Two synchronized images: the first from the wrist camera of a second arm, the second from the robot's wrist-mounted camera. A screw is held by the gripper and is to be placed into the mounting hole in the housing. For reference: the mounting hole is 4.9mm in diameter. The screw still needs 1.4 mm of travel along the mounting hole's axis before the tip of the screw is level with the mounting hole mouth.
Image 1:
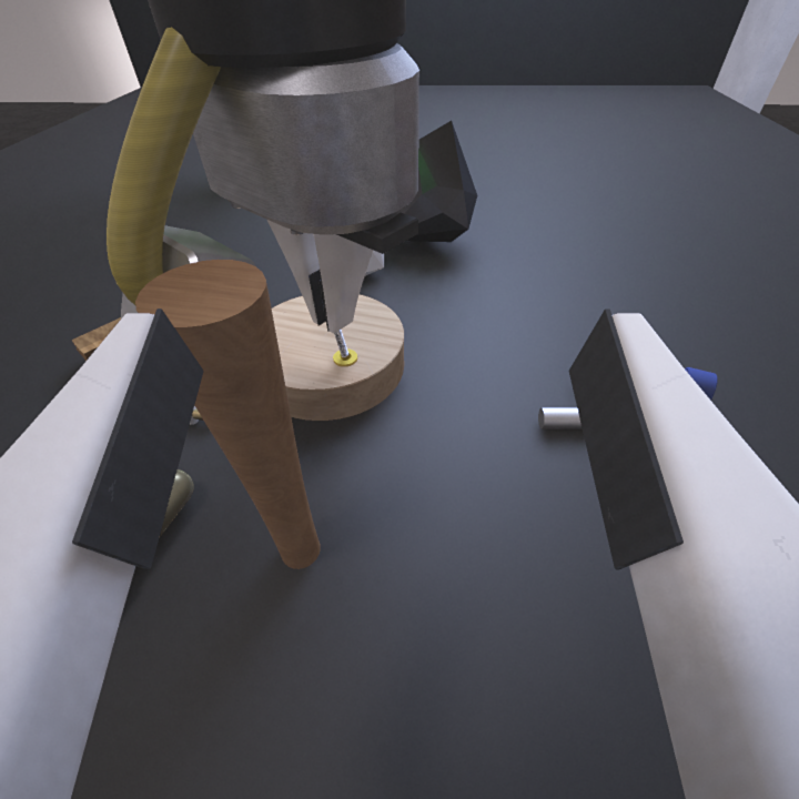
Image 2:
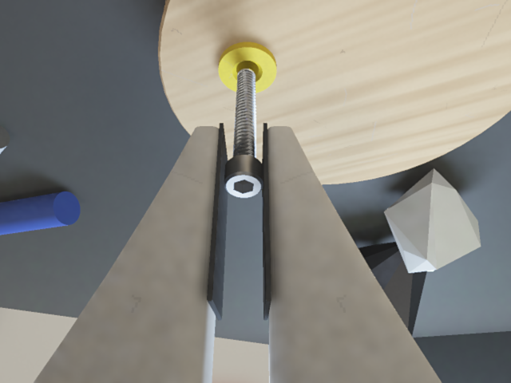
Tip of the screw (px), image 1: [344, 354]
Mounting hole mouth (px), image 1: [345, 356]
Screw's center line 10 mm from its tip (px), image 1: [340, 340]
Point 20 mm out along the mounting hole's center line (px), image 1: [341, 324]
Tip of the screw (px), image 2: [246, 76]
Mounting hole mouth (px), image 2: [247, 72]
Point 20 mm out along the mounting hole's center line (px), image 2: [246, 146]
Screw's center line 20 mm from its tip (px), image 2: [244, 139]
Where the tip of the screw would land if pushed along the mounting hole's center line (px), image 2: [246, 71]
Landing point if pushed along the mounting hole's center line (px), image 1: [345, 356]

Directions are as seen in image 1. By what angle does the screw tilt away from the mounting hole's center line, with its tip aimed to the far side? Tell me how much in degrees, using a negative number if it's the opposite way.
+6

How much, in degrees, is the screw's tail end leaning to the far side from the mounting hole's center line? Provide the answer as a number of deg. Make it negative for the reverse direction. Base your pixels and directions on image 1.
-6

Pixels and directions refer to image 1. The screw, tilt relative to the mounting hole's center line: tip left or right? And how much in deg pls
7 deg right

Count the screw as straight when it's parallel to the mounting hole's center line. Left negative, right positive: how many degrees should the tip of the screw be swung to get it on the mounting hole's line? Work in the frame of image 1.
-7°

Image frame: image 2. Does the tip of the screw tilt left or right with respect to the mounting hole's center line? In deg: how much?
0 deg

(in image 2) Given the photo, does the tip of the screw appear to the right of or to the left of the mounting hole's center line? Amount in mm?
0.2 mm left
